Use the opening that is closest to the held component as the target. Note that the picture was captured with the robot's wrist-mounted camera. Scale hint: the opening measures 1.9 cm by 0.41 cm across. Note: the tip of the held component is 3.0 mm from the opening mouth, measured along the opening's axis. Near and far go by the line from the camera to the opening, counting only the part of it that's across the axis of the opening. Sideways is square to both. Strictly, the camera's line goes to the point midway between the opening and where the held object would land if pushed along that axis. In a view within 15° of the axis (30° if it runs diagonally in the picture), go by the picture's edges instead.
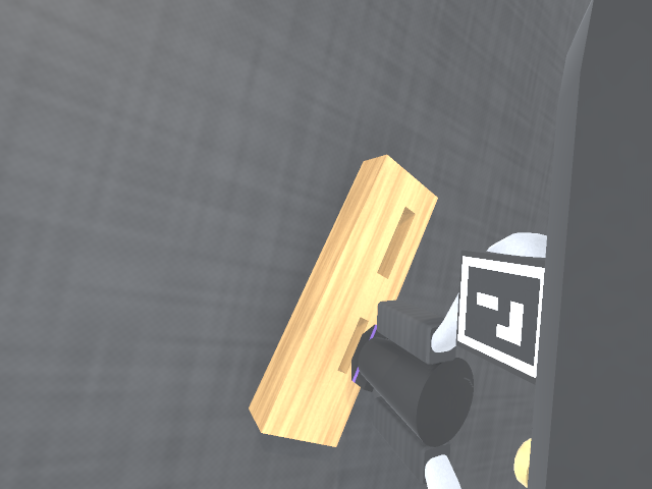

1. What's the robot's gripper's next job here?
It's lined up and straight, so slide it straight in.
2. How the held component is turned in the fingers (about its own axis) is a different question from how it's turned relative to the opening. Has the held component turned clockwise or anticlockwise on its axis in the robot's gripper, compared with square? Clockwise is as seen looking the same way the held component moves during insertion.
clockwise
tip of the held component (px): [358, 347]
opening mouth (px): [353, 345]
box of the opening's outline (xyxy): [337, 316, 368, 373]
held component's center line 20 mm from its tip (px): [400, 373]
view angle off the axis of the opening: 40°
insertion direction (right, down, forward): [-0.49, -0.06, 0.87]
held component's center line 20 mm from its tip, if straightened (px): [400, 373]
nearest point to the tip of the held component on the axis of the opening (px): [358, 348]
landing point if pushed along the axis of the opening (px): [353, 344]
